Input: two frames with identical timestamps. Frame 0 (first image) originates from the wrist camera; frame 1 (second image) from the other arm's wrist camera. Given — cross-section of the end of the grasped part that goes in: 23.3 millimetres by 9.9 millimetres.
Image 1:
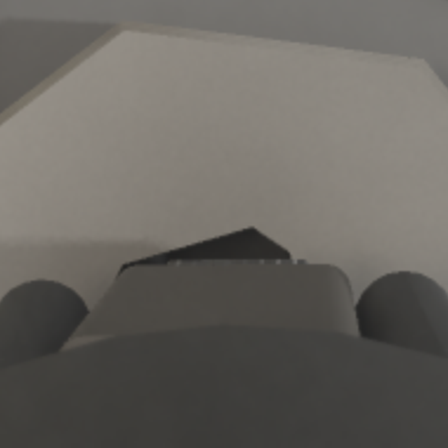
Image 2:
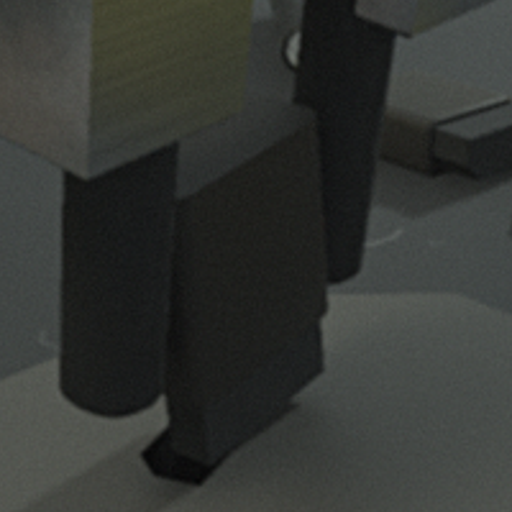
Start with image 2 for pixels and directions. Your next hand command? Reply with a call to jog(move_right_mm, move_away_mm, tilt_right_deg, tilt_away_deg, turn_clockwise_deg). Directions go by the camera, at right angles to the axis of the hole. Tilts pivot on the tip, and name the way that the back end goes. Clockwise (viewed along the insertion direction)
jog(-4.2, -2.7, 3, 6, -14)
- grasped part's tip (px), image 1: [238, 302]
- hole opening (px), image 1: [198, 288]
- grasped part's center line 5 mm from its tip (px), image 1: [235, 313]
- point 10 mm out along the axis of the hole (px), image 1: [199, 306]
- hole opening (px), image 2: [207, 429]
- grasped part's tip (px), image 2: [239, 405]
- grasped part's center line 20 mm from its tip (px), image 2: [225, 273]
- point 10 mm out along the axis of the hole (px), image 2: [203, 359]
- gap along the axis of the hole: 1.5 mm
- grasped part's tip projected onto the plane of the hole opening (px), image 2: [240, 416]
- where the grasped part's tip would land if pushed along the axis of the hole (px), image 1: [238, 299]
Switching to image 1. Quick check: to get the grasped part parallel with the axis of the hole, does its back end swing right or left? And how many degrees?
6° right
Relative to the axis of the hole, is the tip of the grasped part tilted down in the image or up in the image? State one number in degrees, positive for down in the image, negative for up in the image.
-2
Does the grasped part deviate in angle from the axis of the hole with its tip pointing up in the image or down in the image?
up
